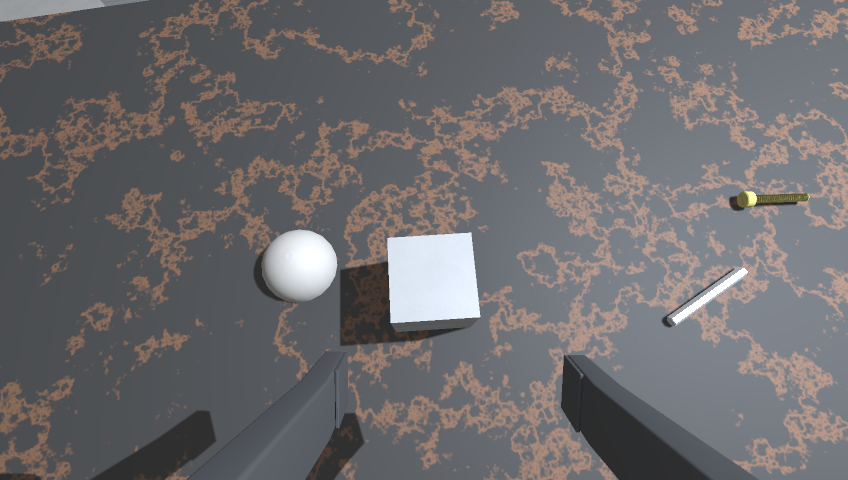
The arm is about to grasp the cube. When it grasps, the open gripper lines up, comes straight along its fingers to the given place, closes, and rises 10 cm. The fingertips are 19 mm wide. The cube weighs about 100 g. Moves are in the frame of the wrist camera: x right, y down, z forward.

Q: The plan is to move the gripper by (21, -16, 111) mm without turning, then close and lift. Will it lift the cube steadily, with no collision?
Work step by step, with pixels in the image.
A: Open fingertips: (415, 290) and (534, 292)
Their height above the table: 27 mm
Way in: a finger hits the cube at (401, 318).
Answer: No

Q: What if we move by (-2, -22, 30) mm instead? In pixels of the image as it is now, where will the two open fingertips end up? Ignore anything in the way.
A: (355, 300) and (531, 302)

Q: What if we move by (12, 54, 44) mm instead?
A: (392, 467) and (554, 469)

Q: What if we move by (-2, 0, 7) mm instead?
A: (346, 371) and (550, 374)

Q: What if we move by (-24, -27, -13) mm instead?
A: (261, 303) and (497, 306)

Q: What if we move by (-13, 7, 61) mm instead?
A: (344, 349) and (493, 352)

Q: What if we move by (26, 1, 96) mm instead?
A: (423, 322) and (550, 324)

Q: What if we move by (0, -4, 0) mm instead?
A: (349, 367) and (563, 370)

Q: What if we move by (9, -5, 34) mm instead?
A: (384, 338) and (556, 340)
